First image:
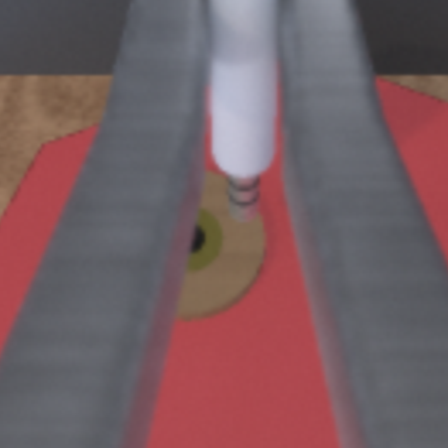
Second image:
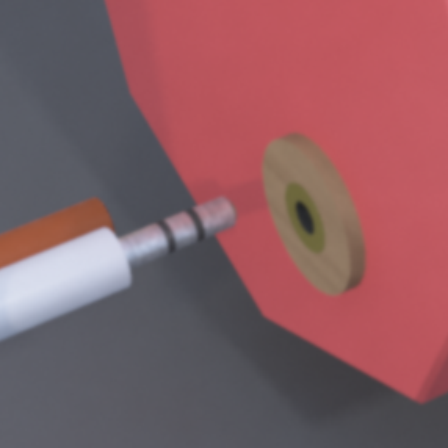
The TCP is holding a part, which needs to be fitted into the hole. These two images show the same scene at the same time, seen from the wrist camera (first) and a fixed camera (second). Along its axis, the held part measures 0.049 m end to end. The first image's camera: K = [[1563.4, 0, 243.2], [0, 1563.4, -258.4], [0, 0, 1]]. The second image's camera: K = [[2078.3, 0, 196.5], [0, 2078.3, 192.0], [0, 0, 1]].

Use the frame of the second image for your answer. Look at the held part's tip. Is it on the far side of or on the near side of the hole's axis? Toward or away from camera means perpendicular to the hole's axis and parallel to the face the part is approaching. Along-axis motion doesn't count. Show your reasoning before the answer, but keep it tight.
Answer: The second image: tip at [231, 209], hole at [305, 217]
The first image: tip at [243, 209], hole at [188, 238]
Let g be the gap along the axis, d the offset away from the second image's camera, and s the offset downward in the second image
s ≈ -3.8 mm
In the second image it looks 6.9 mm out along the axis: 0.92 g + 0.38 d = 6.9
In the first image it looks 6.4 mm across the axis (right is positive): 0.77 d - 0.64 s = 6.4
Solving: g = 5.4 mm, d = 5.2 mm
Answer: far side
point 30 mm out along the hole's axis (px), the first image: [180, 104]
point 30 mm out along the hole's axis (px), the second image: [50, 324]
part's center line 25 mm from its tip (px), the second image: [21, 296]
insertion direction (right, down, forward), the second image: [0.87, -0.35, 0.34]
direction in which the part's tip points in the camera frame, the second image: [0.87, -0.35, 0.34]
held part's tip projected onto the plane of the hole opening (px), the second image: [274, 192]
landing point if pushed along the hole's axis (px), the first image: [243, 231]
